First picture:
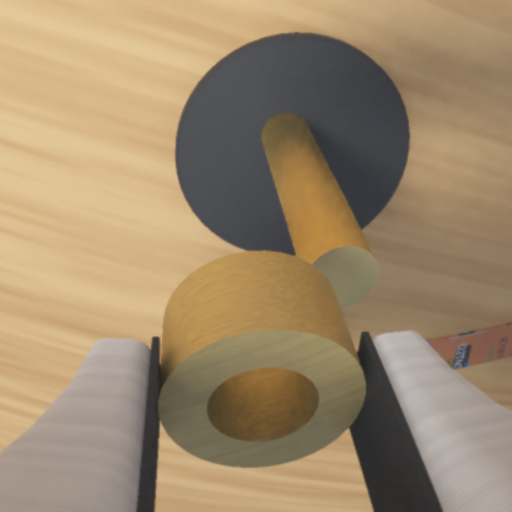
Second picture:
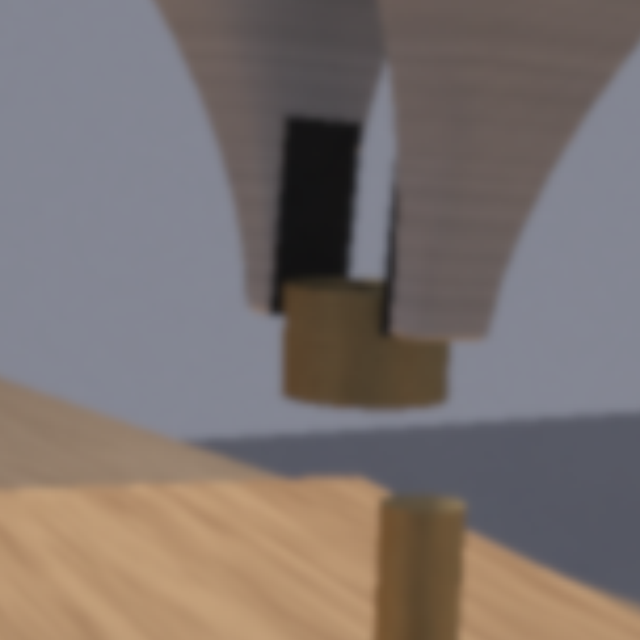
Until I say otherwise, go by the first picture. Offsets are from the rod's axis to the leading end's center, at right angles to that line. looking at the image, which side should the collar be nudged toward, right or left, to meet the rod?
right
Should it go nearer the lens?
No
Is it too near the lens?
Yes
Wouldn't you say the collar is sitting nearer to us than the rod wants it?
Yes
